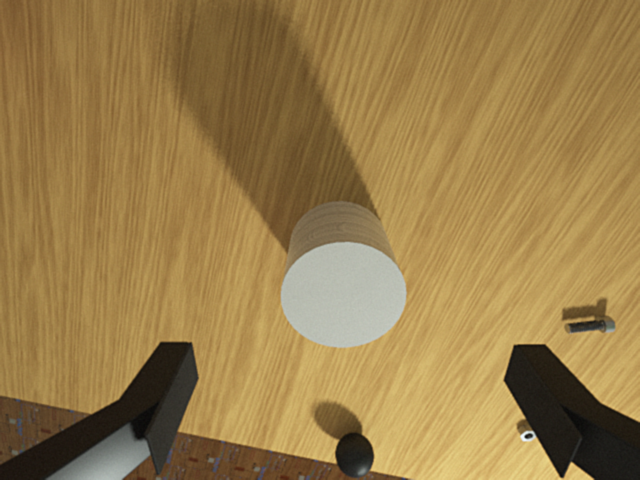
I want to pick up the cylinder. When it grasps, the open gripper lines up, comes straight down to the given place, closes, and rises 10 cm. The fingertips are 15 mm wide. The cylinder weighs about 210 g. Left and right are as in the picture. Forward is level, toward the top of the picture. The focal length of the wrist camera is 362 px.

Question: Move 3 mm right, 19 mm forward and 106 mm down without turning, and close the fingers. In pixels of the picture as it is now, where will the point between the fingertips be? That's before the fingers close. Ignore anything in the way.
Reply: (344, 198)

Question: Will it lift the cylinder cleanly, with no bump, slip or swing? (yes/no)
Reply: no
